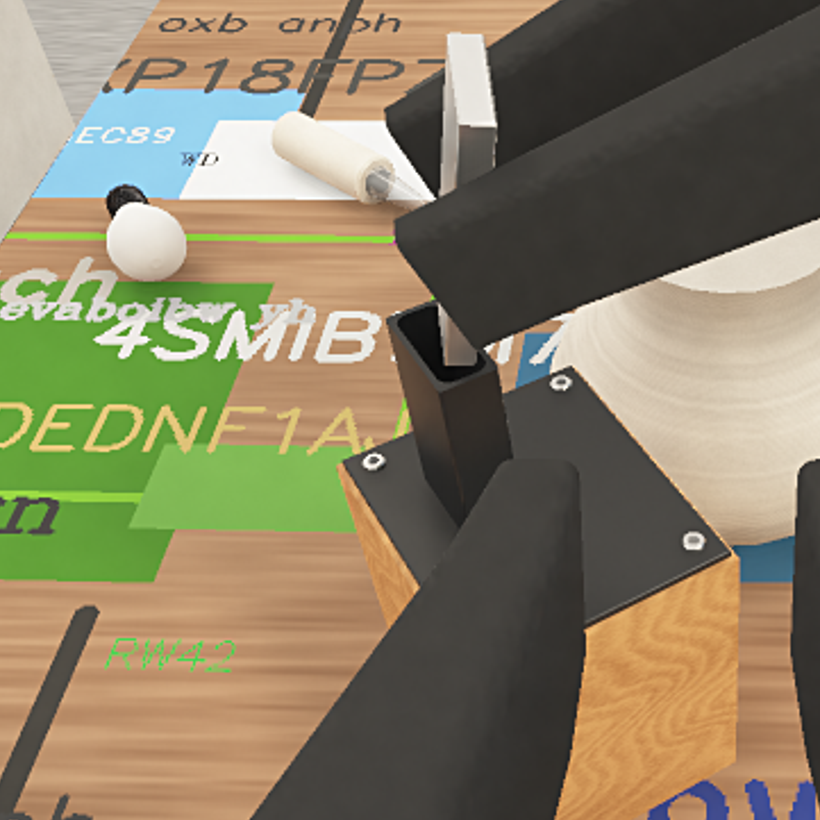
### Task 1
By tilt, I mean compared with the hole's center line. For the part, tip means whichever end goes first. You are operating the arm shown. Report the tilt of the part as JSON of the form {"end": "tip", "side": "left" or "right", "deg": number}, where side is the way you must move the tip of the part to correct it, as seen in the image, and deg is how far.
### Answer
{"end": "tip", "side": "right", "deg": 9}
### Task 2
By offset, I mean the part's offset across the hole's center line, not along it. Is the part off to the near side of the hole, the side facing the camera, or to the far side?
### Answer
near
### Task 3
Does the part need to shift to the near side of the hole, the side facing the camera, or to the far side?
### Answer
far
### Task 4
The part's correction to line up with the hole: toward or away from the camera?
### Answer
Away
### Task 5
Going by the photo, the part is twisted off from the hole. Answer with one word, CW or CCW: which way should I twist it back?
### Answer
CCW
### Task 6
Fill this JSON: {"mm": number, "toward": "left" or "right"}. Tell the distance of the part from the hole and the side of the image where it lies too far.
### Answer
{"mm": 3.2, "toward": "right"}
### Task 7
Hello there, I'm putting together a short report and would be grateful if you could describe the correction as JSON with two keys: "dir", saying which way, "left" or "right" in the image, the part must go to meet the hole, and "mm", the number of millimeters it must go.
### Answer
{"dir": "left", "mm": 3.2}
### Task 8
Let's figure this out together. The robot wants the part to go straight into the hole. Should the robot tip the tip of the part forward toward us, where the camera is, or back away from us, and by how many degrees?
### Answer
Forward toward us, 15 degrees.
